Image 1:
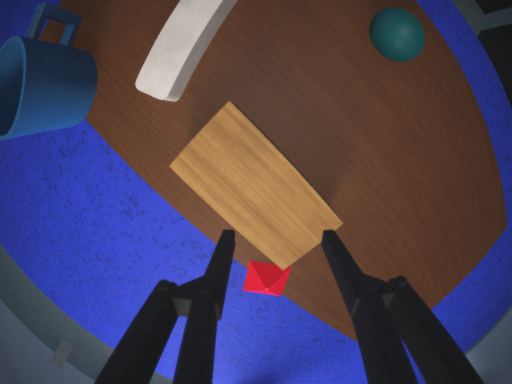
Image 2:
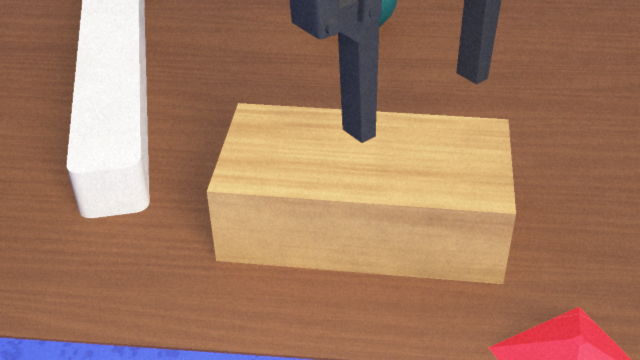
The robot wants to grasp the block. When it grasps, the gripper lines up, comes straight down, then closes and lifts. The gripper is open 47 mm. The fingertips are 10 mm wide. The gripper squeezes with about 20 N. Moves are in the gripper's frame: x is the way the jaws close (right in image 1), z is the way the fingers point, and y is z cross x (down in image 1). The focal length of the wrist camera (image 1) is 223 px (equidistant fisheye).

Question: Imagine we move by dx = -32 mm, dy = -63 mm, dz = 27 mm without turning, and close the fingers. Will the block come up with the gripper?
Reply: No

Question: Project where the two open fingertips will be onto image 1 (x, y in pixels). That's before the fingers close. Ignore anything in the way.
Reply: [183, 117] and [263, 115]

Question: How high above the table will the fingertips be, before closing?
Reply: 33 mm

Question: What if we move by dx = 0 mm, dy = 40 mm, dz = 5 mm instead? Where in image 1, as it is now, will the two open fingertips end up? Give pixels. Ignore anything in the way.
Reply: [238, 286] and [311, 286]

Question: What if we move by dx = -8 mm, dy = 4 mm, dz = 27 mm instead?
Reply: [228, 221] and [300, 221]
